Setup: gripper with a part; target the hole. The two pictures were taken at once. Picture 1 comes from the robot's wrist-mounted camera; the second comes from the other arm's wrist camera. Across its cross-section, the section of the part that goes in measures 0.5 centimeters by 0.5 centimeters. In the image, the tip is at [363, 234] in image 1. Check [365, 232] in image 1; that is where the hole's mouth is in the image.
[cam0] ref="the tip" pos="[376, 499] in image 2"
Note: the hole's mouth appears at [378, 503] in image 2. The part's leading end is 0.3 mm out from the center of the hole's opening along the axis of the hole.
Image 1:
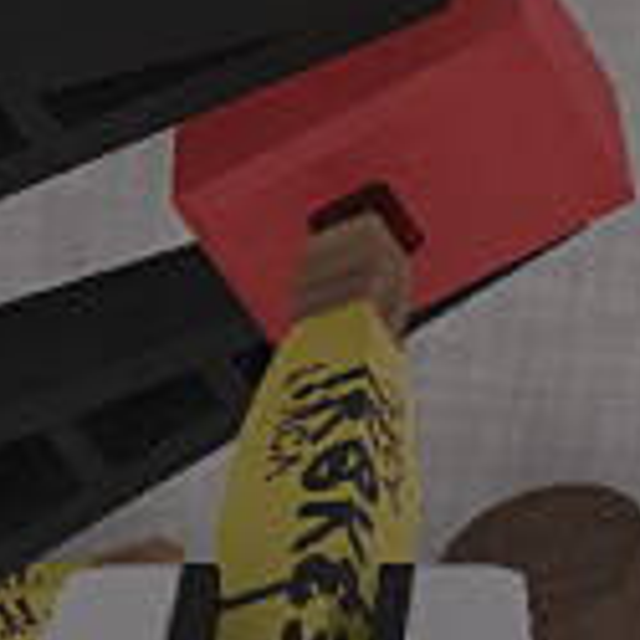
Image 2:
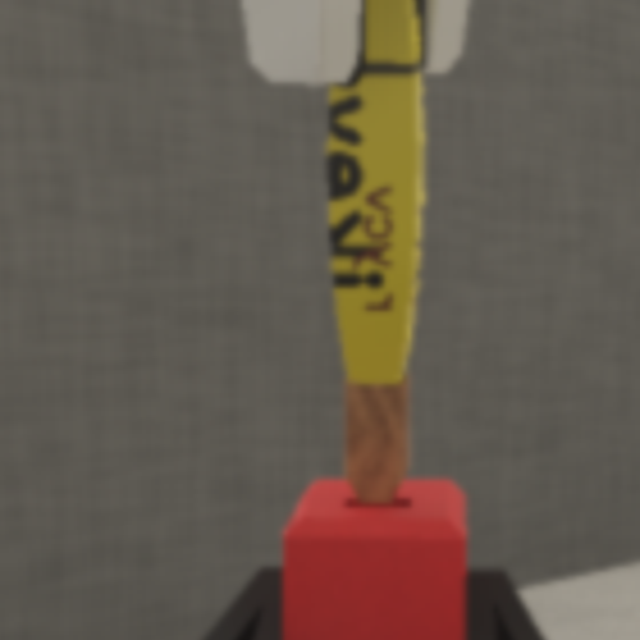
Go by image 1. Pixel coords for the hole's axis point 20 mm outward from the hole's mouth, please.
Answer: [371, 419]
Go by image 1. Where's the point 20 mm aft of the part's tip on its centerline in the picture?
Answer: [331, 441]
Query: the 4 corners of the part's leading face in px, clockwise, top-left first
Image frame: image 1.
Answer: [334, 225], [372, 211], [391, 243], [353, 257]
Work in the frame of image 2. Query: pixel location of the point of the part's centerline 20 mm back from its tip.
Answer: [377, 262]
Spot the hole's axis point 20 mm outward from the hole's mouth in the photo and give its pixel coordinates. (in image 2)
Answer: [378, 263]
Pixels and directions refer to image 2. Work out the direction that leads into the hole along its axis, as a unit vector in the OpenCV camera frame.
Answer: [-0.01, 0.98, 0.22]
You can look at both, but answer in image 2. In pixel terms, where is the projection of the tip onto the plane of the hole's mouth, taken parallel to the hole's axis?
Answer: [376, 503]
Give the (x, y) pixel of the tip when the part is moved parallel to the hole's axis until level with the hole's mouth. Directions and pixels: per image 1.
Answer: [363, 231]
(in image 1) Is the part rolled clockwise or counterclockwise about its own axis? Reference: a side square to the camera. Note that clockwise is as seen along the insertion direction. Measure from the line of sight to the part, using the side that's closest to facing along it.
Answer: counterclockwise
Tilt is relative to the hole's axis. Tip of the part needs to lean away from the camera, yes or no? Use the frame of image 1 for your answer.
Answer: Yes
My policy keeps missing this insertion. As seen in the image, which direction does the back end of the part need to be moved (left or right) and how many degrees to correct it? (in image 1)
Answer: Right, 6 degrees
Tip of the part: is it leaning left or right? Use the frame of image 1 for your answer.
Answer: Right.
